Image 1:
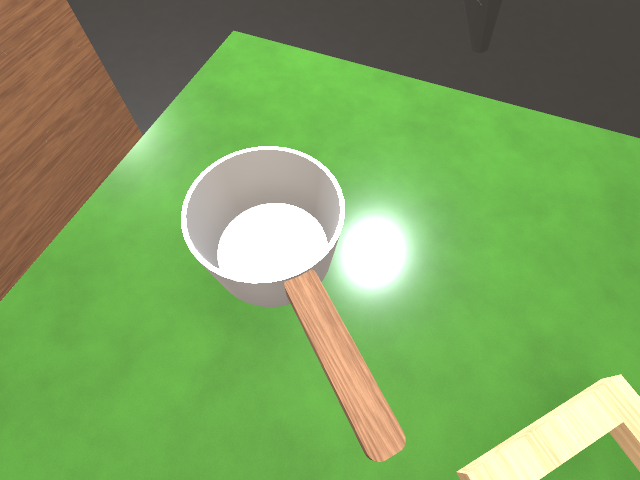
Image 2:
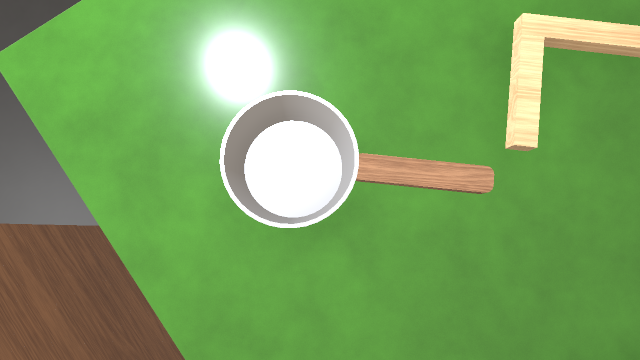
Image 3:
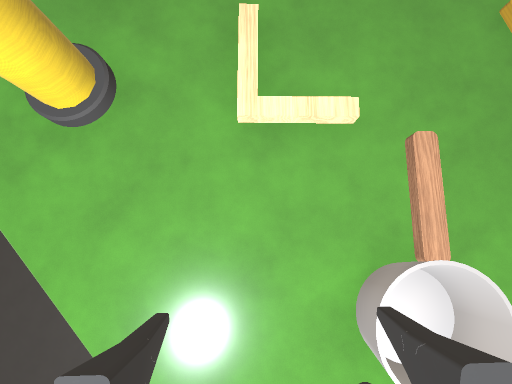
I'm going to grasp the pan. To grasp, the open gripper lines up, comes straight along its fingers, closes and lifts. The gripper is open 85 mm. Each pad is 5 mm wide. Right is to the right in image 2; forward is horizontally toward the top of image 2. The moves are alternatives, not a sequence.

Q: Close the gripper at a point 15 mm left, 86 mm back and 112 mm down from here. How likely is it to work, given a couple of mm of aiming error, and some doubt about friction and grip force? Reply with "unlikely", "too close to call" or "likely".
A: unlikely

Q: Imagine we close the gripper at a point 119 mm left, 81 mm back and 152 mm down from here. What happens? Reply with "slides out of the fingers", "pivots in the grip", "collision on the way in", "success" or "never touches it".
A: never touches it

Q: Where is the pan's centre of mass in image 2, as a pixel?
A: (300, 165)
